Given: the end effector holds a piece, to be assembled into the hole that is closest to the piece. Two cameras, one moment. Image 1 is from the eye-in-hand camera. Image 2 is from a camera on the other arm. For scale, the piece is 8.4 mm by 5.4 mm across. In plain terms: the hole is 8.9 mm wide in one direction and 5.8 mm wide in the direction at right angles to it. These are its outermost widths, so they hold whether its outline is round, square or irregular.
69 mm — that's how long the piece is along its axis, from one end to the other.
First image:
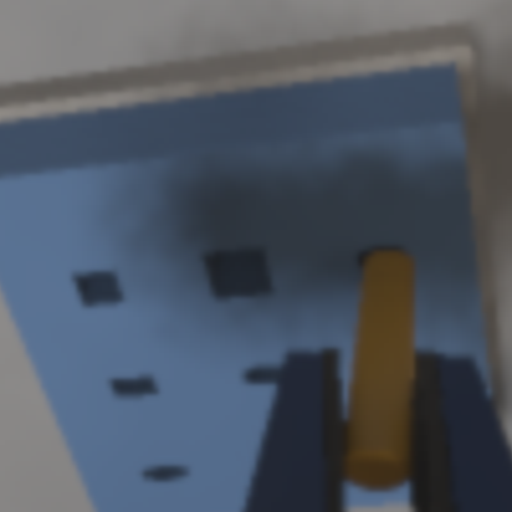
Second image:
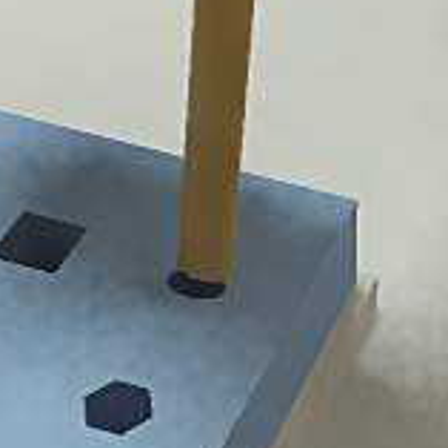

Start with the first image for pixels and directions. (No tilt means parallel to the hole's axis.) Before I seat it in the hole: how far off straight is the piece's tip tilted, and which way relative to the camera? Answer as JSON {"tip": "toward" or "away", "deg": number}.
{"tip": "away", "deg": 20.1}

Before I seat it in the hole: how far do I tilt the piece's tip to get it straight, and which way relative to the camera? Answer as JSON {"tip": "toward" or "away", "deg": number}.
{"tip": "toward", "deg": 20.1}

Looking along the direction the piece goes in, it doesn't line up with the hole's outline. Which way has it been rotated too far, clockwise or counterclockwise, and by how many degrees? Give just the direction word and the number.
clockwise 11.0

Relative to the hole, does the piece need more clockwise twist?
No.

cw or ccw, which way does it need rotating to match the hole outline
ccw

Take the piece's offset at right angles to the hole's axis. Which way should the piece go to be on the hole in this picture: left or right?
left

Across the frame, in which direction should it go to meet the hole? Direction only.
left

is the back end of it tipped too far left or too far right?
left

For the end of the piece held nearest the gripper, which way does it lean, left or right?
left

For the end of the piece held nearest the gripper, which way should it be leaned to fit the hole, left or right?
right
